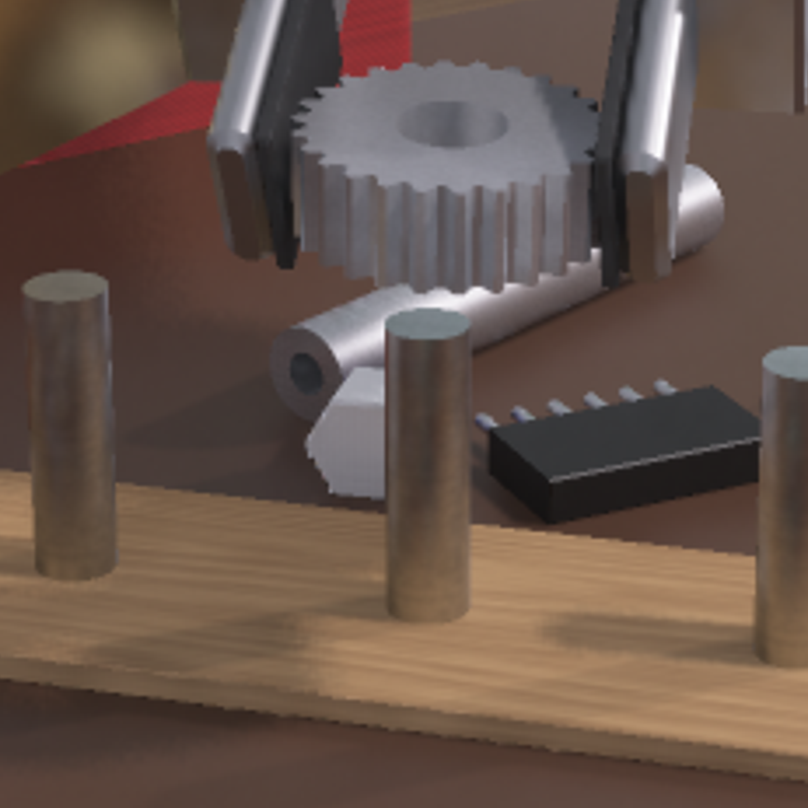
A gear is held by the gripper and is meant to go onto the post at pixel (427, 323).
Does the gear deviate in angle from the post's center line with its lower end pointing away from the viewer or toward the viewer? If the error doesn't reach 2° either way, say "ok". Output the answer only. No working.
away

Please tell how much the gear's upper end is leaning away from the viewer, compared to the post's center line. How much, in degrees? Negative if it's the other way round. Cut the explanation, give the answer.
-6.2

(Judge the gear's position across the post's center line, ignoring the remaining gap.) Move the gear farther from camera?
Yes

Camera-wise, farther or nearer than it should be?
Nearer
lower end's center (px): (450, 222)
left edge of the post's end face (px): (384, 323)
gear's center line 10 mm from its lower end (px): (451, 131)
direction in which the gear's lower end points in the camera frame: [-0.05, 0.91, 0.42]
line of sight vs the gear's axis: 63.8°
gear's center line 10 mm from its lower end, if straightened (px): (450, 127)
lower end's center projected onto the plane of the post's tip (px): (450, 394)
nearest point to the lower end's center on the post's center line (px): (427, 160)
